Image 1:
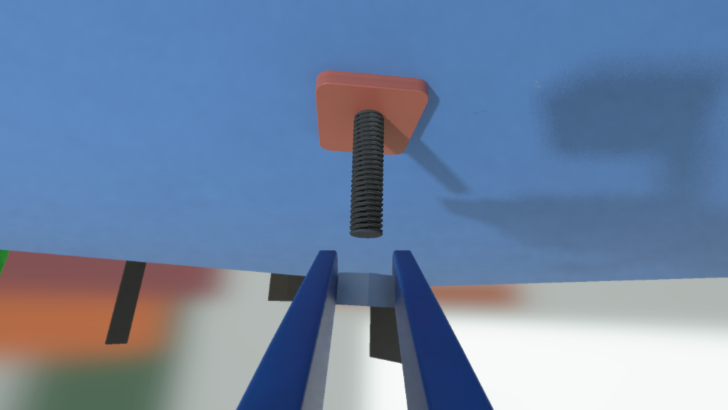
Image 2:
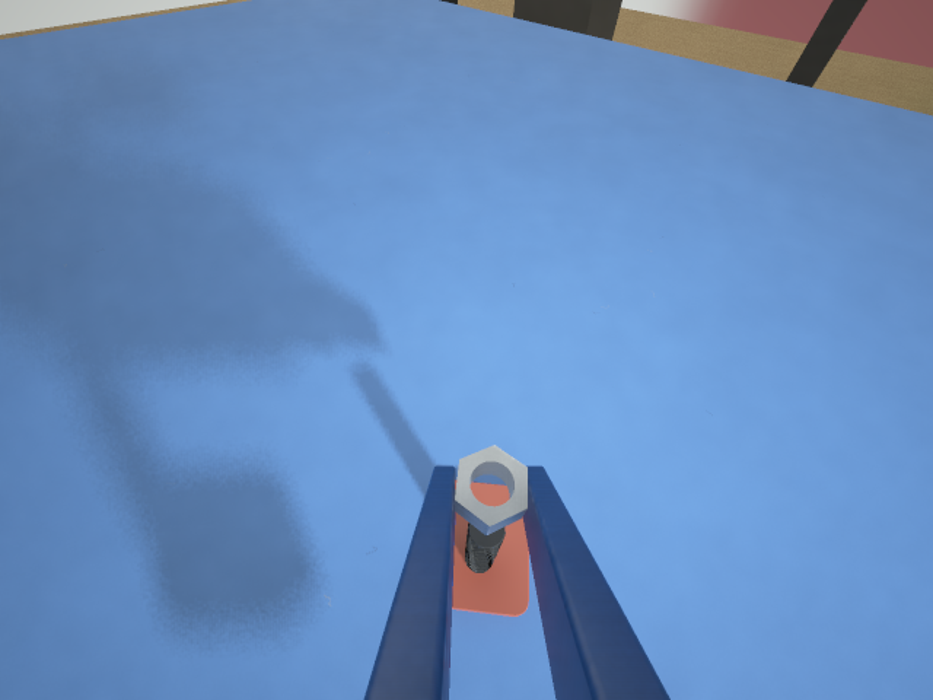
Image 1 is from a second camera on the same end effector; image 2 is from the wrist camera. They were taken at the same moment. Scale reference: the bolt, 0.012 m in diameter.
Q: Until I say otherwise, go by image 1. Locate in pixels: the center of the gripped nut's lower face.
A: (365, 275)
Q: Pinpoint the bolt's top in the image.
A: (366, 235)
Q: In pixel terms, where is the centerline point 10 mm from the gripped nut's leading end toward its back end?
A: (364, 305)
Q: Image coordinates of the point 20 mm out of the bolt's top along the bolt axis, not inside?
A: (364, 295)
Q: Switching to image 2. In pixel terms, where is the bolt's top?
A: (486, 528)
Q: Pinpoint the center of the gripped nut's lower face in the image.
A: (488, 495)
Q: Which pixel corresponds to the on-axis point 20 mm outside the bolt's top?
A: (491, 509)
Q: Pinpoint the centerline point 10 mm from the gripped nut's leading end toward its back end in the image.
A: (492, 483)
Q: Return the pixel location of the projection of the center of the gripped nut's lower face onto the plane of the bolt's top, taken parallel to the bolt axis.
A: (485, 508)
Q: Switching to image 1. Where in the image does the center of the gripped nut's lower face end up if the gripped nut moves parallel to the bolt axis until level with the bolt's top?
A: (366, 238)
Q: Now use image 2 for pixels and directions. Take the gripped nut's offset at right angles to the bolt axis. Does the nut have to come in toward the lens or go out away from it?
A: in
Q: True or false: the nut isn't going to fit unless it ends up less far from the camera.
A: True
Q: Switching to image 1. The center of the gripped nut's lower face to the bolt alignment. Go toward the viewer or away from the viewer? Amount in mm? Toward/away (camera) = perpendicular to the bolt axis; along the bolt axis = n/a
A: Toward, 6 mm
